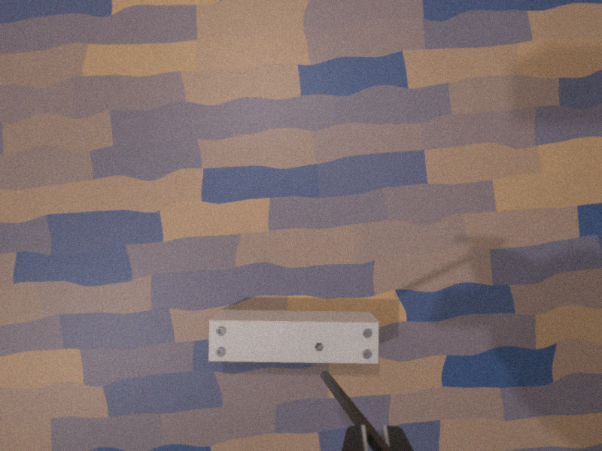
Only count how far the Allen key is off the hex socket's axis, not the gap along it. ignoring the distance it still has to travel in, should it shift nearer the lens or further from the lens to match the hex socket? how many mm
further from the lens, 2.3 mm
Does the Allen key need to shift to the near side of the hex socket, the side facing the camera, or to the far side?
far
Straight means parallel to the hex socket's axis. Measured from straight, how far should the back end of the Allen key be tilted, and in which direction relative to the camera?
4.7°, away from the camera
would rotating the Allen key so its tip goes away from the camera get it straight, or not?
no
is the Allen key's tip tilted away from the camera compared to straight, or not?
yes
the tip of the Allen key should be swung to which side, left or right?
right
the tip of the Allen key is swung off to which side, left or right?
left
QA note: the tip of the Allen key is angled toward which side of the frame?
Left
